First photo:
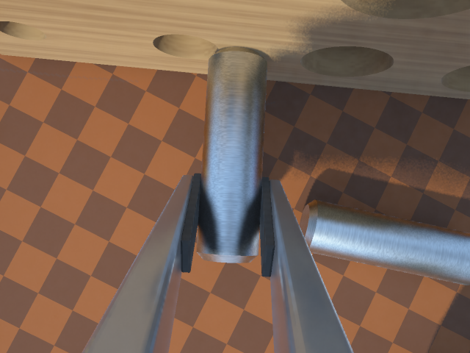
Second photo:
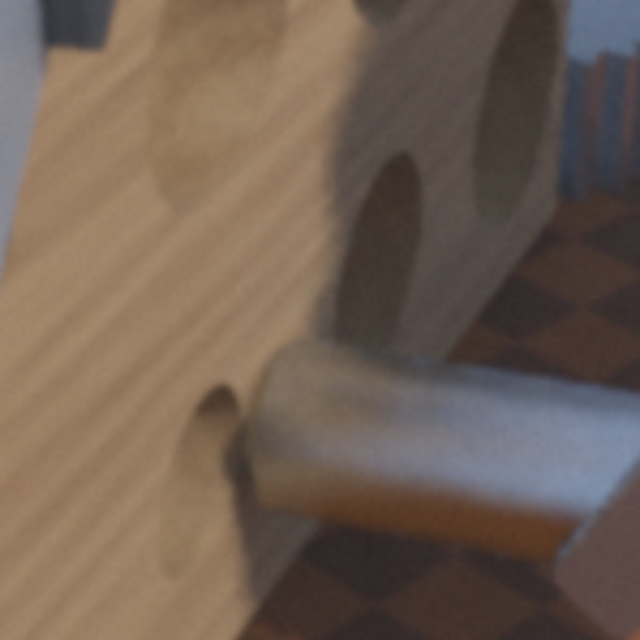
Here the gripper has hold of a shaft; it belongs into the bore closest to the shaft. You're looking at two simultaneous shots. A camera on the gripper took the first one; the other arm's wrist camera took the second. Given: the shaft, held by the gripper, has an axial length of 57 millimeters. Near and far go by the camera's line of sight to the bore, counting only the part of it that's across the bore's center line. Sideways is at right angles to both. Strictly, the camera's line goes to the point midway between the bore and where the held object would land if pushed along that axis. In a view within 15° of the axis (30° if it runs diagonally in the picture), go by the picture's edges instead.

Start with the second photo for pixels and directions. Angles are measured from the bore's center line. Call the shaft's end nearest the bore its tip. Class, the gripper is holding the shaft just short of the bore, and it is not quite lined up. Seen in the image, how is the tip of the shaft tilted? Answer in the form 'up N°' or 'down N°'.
down 4°

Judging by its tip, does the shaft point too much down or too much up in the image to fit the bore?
down

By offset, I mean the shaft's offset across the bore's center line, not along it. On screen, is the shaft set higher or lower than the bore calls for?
higher

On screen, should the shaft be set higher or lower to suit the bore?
lower

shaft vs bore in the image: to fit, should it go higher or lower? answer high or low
low

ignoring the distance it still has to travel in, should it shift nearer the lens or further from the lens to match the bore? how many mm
nearer the lens, 13 mm

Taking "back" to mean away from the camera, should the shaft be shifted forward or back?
forward

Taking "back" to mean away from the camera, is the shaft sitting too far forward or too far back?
too far back
